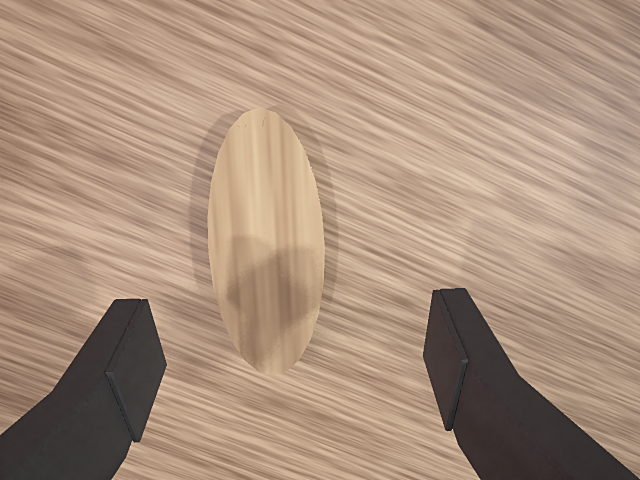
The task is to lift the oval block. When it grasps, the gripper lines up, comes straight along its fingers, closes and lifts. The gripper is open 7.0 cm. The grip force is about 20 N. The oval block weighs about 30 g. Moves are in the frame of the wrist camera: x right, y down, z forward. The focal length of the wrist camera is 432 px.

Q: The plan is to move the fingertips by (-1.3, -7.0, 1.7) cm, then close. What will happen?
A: The fingers miss it, and close on air.

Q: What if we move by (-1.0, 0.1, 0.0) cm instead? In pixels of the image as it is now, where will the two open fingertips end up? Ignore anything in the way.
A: (119, 335) and (388, 326)

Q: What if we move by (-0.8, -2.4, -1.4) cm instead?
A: (100, 238) and (407, 229)

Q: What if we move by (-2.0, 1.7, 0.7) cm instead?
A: (96, 389) and (350, 380)

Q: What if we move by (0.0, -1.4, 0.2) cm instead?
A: (161, 277) and (424, 269)
